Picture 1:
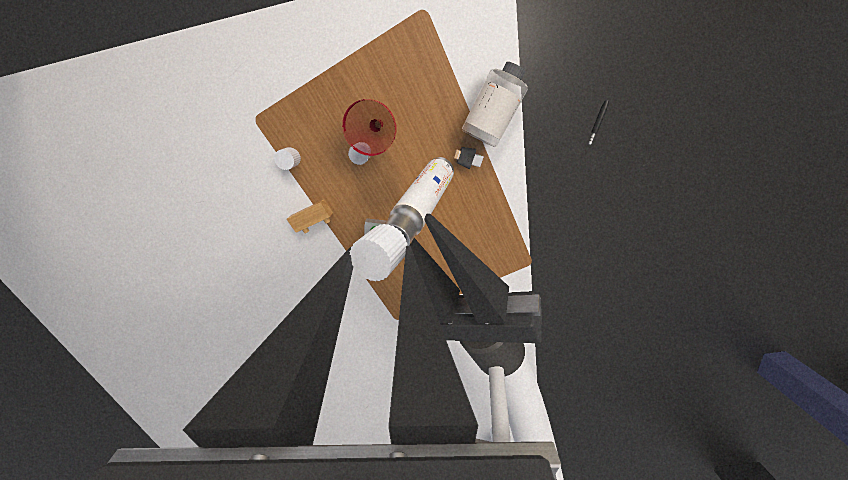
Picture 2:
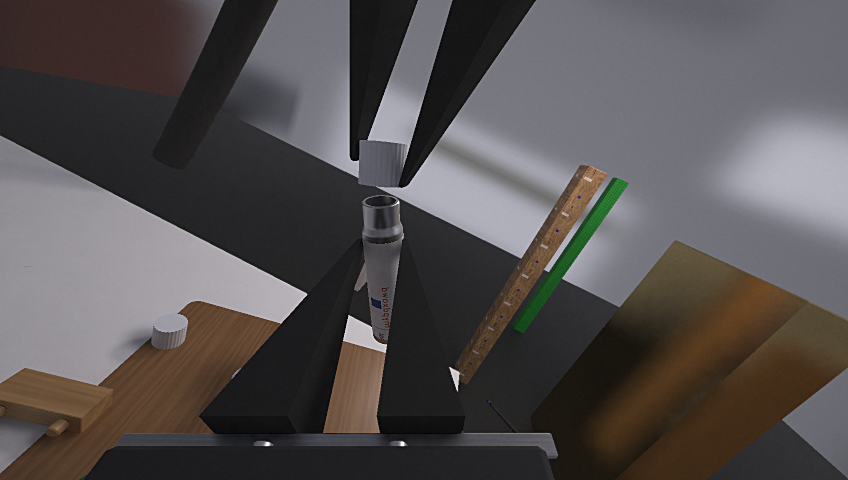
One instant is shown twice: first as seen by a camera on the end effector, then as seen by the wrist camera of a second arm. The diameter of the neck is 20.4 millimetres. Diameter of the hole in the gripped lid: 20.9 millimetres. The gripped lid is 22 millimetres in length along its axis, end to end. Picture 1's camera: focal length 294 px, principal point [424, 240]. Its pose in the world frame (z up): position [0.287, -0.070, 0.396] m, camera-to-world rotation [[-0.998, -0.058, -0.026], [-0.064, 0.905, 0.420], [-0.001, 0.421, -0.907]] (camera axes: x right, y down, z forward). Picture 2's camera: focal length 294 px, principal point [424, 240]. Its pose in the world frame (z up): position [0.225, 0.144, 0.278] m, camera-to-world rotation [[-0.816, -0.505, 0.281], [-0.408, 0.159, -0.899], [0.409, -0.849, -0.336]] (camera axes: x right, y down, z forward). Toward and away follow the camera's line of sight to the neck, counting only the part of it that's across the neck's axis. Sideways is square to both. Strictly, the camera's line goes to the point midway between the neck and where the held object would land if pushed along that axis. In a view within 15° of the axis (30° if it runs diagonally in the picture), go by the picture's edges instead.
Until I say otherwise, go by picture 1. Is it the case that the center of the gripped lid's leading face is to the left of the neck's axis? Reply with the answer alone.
yes

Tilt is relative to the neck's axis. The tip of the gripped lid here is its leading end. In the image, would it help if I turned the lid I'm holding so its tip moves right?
No

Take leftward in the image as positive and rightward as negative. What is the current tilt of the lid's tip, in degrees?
-7°

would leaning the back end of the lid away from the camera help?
yes

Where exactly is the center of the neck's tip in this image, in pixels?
[394, 238]

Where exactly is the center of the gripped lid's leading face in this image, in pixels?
[388, 243]

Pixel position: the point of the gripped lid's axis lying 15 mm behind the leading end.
[376, 255]

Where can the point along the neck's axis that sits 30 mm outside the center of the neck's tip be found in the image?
[371, 271]

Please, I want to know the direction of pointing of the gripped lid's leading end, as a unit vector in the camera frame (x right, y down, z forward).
[0.34, -0.41, 0.84]

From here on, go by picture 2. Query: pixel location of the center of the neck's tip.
[380, 200]

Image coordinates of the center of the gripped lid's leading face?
[381, 184]

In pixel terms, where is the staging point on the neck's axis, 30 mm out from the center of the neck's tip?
[376, 143]

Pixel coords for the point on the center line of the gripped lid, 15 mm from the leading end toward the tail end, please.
[383, 156]

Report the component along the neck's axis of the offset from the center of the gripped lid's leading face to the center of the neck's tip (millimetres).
8.4 mm

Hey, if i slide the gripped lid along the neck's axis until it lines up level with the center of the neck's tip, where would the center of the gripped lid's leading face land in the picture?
[382, 199]

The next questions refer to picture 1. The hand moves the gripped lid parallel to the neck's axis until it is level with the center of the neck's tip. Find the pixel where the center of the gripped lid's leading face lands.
[394, 235]
